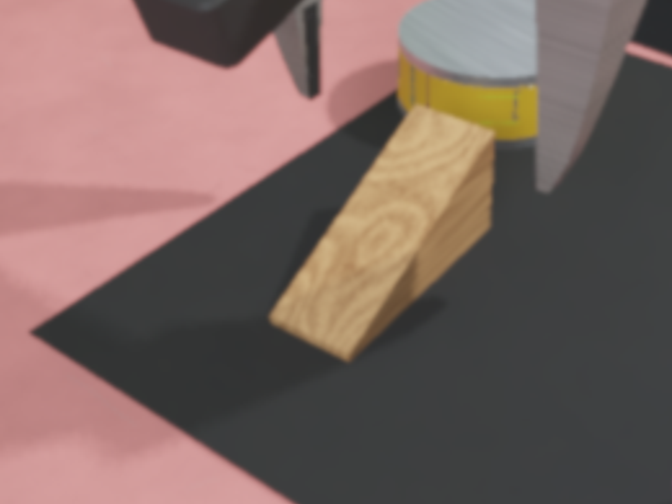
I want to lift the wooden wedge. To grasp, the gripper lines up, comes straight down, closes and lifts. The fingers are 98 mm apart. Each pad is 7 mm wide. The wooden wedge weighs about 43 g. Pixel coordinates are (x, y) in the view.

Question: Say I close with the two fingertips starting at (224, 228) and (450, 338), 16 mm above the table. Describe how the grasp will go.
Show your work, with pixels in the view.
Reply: Way in: clear.
Between the pads: nothing. They close 5 mm short of it.
Answer: The fingers miss it, and close on air.
